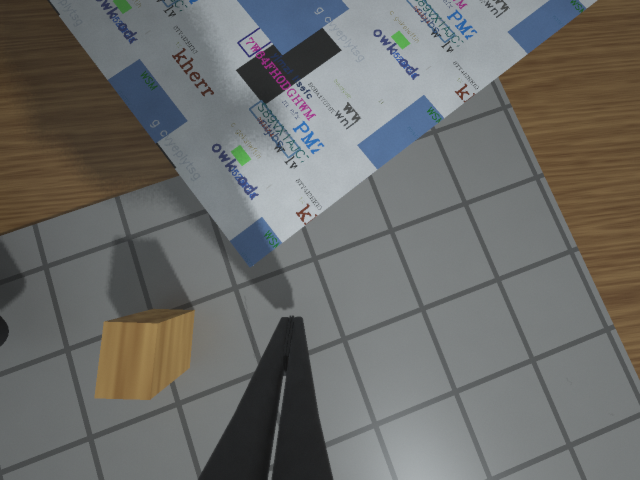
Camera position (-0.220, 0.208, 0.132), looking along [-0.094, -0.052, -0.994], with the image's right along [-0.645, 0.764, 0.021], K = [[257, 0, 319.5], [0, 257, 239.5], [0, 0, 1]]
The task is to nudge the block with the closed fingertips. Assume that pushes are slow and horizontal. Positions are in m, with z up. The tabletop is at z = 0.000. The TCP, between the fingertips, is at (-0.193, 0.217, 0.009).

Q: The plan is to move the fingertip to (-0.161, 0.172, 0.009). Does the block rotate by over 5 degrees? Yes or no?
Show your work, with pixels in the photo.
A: The push goes from (292, 323) to (171, 313).
In the photo, it goes mostly left.
The center of mass is at (152, 347). Projected to the push's height, it's at (160, 343).
The push's line passes above the center of mass.
Pushing left, above the center of mass, turns it counterclockwise.
Answer: Yes
